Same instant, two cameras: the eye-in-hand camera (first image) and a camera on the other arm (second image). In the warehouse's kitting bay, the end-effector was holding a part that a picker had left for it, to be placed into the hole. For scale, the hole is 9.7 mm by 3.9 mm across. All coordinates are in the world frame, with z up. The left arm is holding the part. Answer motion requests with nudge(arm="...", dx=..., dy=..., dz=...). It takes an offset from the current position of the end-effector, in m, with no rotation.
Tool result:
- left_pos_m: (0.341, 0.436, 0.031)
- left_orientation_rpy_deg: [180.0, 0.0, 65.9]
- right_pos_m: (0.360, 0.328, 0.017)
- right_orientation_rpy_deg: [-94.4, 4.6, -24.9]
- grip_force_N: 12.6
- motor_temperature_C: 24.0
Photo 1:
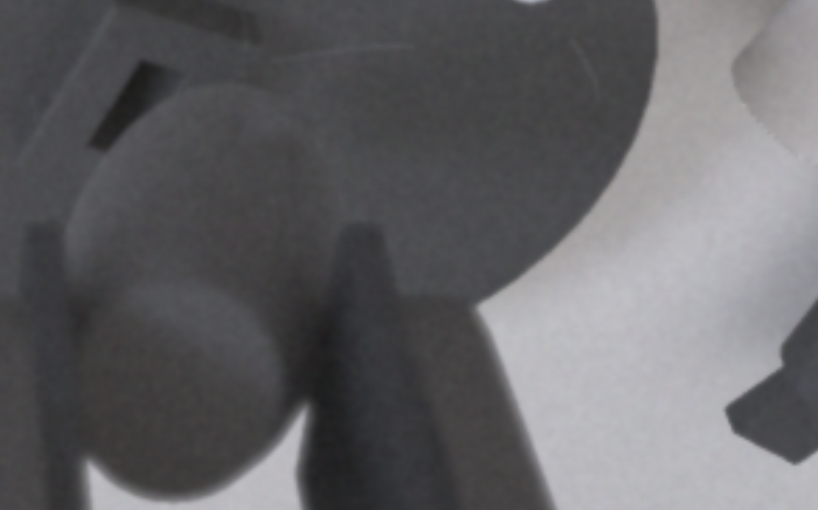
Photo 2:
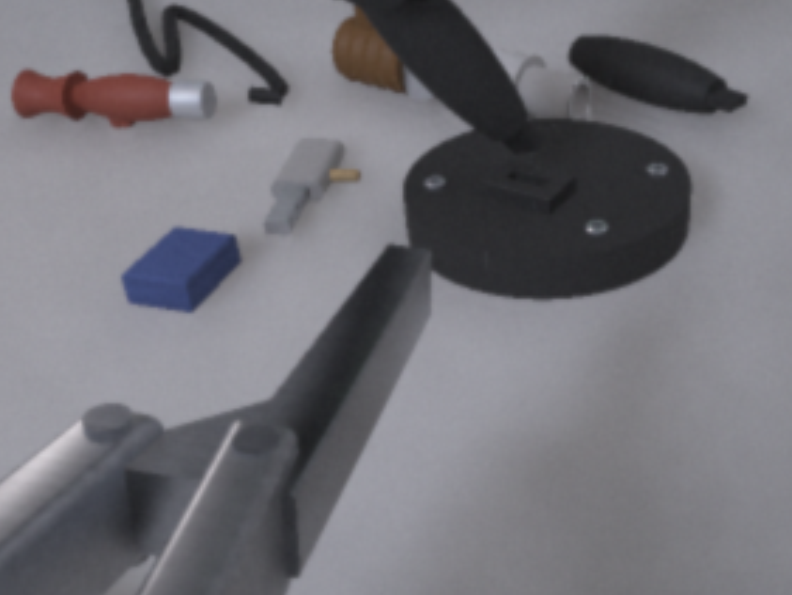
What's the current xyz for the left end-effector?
(0.341, 0.436, 0.031)
